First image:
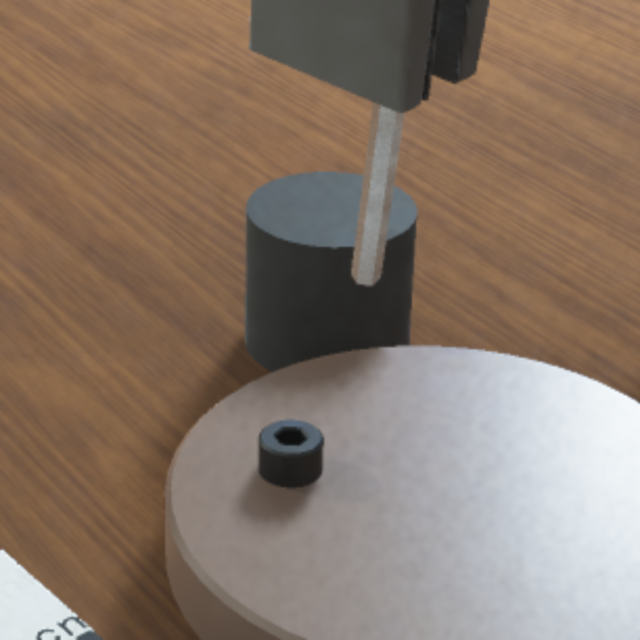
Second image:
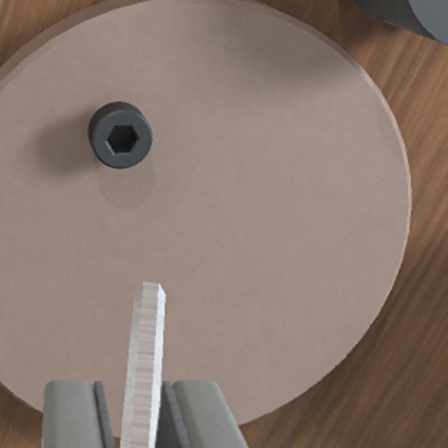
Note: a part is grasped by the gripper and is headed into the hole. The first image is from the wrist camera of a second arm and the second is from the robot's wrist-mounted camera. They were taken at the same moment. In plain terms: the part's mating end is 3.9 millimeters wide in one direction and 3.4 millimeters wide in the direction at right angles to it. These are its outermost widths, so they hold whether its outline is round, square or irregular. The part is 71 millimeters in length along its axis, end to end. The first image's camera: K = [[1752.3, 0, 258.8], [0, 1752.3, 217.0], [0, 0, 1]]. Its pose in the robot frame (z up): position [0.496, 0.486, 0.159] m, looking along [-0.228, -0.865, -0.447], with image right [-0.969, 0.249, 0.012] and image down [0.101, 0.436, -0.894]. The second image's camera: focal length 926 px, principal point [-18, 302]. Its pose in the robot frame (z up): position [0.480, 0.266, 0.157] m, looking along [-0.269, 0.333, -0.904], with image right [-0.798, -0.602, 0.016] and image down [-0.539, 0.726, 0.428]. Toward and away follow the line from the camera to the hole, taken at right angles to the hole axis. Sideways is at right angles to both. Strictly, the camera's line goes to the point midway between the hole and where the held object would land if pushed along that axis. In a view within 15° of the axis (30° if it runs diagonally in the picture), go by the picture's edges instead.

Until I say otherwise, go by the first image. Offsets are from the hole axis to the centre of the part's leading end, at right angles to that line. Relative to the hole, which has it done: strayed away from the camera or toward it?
toward
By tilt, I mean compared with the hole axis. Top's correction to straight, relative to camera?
17° away from the camera.
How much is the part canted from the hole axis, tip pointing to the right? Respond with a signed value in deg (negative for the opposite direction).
-3
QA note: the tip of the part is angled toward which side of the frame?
Left
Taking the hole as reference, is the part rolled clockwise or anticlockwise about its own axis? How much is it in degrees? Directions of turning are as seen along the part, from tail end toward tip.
3 degrees clockwise
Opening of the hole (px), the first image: [291, 436]
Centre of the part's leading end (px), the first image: [365, 277]
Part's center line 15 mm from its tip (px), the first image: [377, 193]
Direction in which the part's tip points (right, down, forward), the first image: [-0.05, 0.73, 0.69]
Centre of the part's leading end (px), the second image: [150, 291]
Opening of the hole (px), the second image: [122, 140]
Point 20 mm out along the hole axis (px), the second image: [145, 180]
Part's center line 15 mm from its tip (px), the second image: [144, 367]
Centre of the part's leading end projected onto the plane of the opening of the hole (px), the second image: [116, 213]
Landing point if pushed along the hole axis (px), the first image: [357, 467]
